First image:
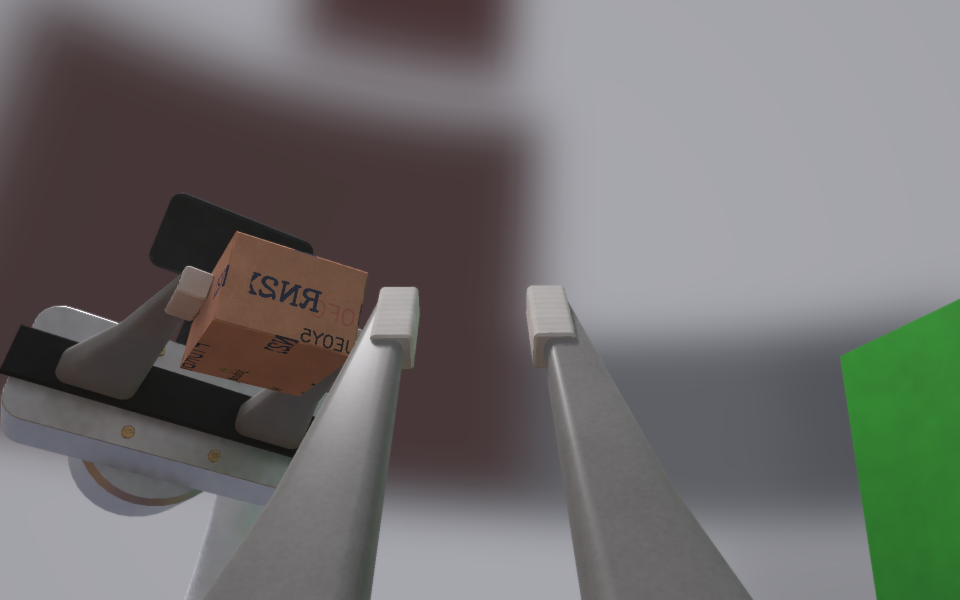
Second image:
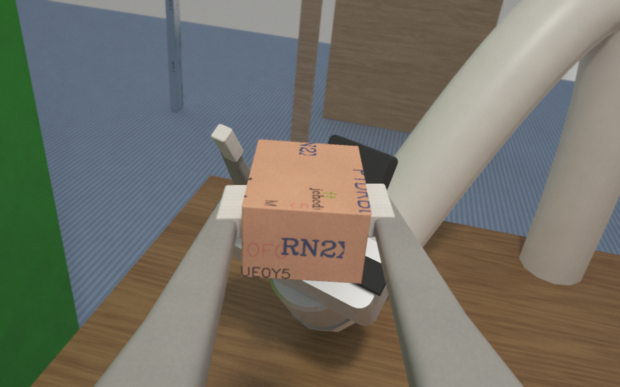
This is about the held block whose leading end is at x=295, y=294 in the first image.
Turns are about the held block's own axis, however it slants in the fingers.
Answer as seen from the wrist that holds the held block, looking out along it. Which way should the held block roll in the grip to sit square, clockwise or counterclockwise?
counterclockwise

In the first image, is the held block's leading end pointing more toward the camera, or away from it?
toward
